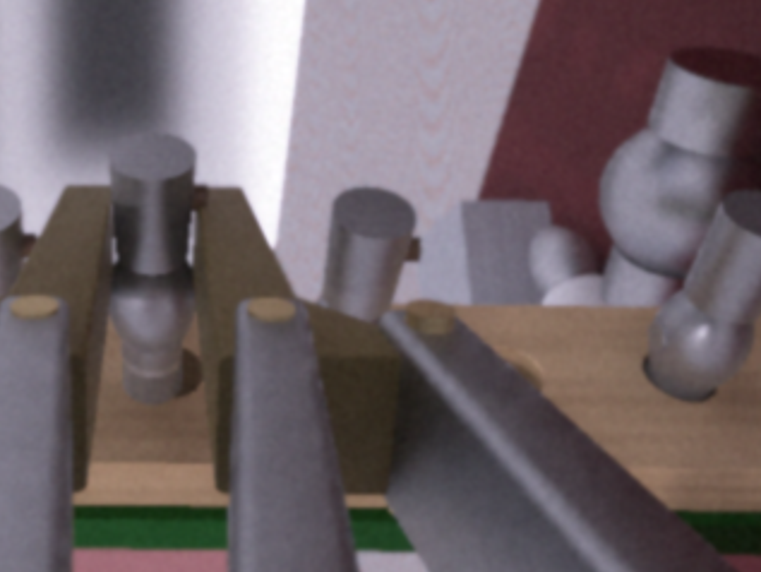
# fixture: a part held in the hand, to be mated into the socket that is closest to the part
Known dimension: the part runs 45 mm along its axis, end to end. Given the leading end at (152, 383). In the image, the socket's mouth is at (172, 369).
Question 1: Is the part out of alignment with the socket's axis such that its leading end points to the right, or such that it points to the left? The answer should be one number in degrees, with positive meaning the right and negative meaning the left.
0
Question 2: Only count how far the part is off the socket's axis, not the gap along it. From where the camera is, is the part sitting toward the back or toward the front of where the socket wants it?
front
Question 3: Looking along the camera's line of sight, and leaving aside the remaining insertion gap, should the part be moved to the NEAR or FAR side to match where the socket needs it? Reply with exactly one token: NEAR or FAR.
FAR
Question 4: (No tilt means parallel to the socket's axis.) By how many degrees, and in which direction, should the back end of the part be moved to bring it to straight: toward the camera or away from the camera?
3°, toward the camera
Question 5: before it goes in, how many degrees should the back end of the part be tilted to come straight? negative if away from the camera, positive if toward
+3°
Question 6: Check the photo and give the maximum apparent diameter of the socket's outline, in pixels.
66 px
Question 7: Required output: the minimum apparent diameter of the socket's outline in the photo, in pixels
51 px
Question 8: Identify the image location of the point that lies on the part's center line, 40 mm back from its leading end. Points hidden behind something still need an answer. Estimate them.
(152, 183)
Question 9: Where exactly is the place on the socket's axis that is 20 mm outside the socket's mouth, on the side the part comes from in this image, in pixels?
(174, 284)
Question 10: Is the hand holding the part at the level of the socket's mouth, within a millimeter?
yes
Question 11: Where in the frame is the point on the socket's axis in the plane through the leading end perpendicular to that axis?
(172, 368)
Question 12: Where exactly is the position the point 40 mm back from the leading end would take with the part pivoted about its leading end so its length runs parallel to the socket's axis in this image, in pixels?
(154, 193)
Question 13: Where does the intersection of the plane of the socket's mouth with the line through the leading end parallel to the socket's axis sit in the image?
(152, 384)
